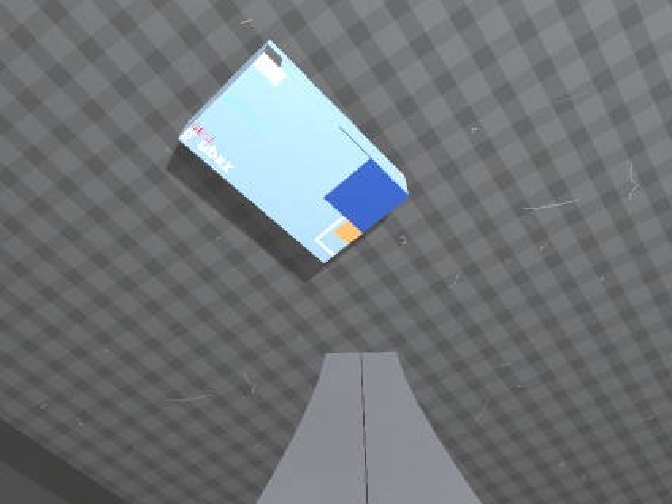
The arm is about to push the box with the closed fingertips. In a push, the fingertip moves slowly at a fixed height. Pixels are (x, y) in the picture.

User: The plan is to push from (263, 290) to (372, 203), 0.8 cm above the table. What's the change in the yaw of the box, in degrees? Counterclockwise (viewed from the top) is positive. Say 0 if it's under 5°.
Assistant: 35
